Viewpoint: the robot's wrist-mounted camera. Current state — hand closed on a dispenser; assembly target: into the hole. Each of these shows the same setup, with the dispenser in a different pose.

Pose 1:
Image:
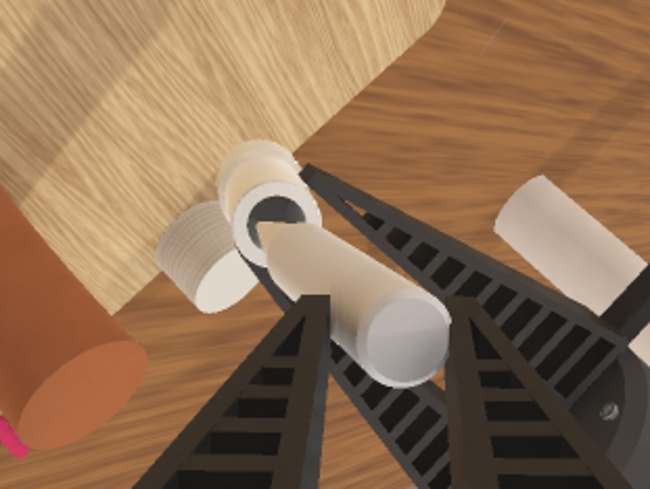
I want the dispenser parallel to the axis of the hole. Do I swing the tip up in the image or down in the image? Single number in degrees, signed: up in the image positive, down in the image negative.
3
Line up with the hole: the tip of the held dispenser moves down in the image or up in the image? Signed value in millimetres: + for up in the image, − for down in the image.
-0.4
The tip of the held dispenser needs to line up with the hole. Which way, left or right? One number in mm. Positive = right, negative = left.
3.4
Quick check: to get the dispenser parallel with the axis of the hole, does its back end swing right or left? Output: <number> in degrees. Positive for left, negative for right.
7

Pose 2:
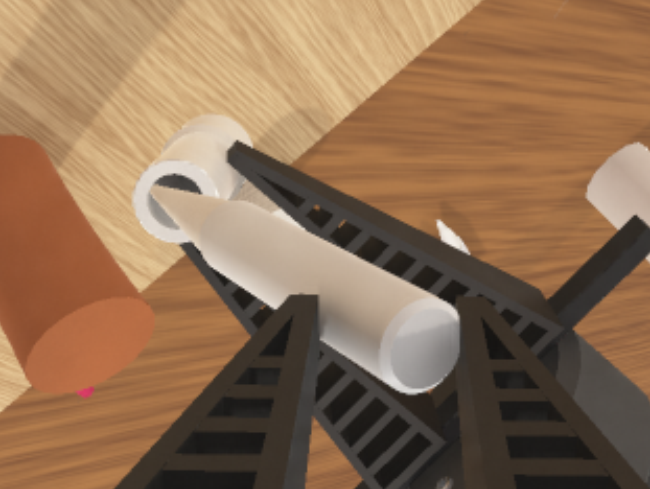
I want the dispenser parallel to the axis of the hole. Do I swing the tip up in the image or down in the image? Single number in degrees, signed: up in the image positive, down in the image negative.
-2
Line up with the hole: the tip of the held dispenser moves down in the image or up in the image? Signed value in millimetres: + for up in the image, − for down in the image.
-7.7
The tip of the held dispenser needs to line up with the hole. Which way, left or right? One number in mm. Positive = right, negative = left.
-0.9
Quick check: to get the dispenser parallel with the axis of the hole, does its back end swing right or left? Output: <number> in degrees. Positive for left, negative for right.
31

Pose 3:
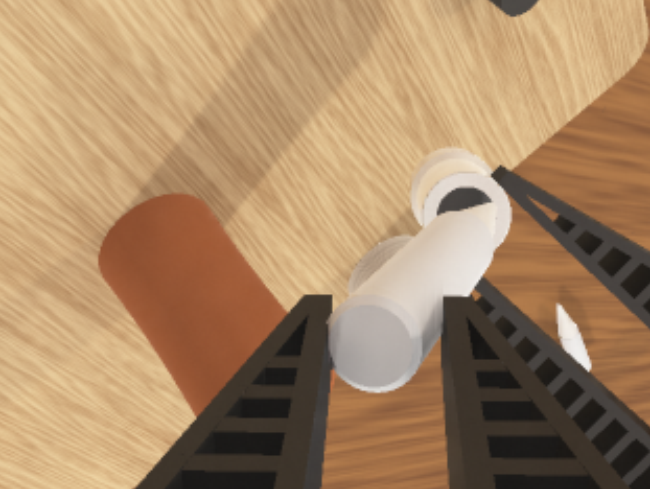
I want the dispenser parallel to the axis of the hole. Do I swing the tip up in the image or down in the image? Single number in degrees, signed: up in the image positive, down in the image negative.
-4
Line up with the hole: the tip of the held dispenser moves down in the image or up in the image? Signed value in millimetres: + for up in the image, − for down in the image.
-2.2
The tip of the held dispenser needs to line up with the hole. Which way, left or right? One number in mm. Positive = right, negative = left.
-4.8
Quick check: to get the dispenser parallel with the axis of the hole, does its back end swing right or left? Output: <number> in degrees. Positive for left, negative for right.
-14

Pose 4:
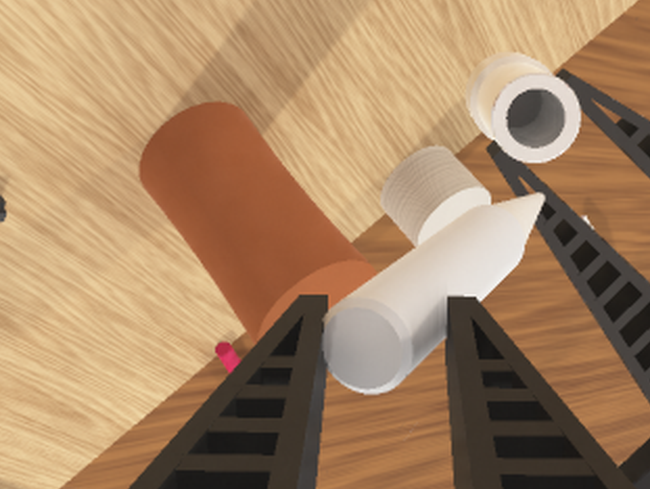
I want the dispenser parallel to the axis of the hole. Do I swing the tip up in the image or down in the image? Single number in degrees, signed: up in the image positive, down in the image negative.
-1
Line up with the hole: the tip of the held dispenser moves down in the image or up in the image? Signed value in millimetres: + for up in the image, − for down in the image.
14.7
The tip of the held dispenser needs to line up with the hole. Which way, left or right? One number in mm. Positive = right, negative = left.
0.5
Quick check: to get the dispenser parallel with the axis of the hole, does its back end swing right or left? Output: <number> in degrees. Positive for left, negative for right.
-21

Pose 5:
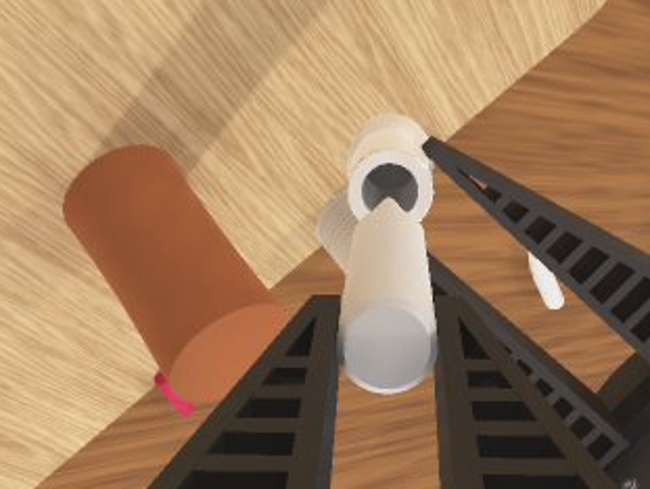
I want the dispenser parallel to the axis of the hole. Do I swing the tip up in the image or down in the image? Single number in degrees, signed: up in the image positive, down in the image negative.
0
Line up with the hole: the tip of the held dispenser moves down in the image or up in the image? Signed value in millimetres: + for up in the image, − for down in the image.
0.3
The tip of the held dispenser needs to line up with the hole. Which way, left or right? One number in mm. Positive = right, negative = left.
0.2
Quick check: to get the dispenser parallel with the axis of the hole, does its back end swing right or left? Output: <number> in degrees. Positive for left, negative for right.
0

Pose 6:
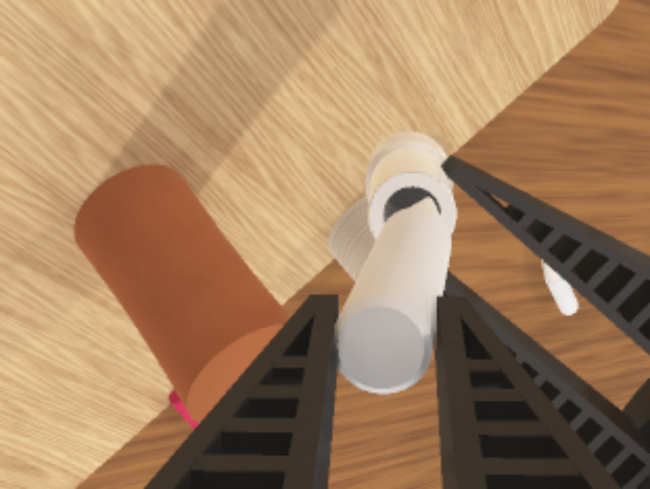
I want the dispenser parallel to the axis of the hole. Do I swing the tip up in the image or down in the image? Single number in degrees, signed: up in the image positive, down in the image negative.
0
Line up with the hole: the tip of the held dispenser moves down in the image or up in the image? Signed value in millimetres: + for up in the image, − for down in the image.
-3.7
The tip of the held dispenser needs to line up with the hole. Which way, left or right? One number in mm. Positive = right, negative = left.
-3.2
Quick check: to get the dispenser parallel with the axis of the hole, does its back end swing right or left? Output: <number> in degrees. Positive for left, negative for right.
-5

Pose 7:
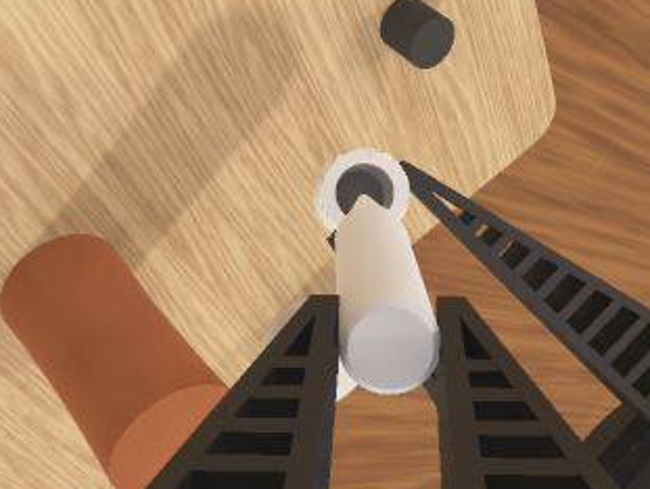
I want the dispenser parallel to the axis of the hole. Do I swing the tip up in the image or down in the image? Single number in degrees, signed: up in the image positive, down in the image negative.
-12
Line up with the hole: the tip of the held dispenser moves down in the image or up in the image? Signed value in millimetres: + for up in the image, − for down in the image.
1.5
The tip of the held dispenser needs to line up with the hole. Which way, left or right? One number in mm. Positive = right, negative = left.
0.4
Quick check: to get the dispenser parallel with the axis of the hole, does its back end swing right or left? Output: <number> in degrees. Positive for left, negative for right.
0

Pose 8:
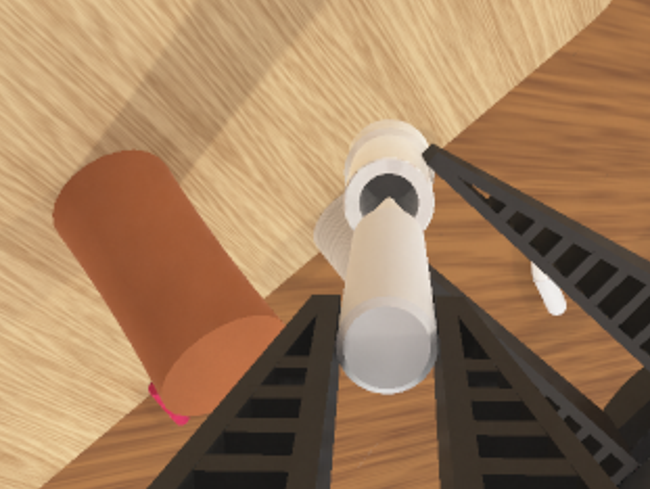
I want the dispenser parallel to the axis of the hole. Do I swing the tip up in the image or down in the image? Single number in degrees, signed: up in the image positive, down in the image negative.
0
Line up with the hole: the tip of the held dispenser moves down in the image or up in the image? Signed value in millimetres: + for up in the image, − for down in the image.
0.0
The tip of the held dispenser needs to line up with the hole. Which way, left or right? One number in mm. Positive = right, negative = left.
0.0
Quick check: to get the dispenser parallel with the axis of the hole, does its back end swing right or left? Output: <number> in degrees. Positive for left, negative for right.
0
